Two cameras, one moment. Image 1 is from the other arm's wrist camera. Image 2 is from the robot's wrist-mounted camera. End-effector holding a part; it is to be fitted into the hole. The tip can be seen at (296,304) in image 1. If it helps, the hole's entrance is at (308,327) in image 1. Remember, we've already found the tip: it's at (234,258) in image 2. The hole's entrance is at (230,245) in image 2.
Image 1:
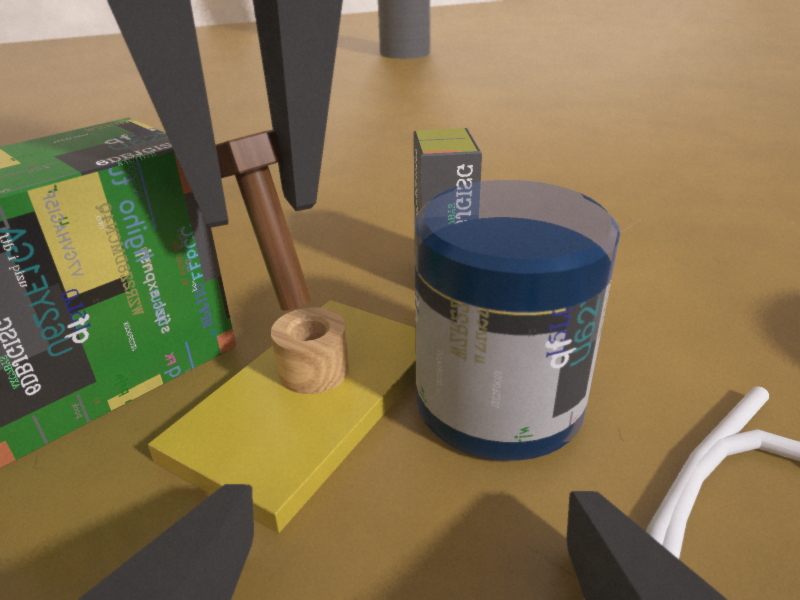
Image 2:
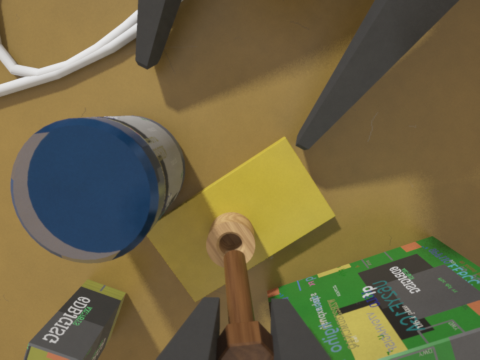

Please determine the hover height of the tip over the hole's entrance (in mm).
6.2
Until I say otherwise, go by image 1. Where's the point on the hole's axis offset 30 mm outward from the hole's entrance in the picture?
(294,222)
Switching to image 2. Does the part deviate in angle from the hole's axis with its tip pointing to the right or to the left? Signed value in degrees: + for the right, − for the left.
-7
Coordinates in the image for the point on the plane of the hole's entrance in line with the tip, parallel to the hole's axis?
(235,252)
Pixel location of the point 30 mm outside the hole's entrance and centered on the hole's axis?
(227,279)
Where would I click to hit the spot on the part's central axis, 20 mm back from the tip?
(239,299)
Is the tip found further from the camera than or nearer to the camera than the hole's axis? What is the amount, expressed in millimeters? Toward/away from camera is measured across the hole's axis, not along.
2.7 mm further
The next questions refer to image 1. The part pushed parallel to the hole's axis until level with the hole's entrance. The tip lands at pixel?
(298,323)
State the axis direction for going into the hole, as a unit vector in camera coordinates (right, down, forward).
[0.02, 0.84, 0.54]
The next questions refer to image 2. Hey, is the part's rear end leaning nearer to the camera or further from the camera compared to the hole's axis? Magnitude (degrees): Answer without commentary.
19° further
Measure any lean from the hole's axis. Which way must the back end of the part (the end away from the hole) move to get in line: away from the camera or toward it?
Toward it
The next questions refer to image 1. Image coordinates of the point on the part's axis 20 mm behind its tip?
(271,229)
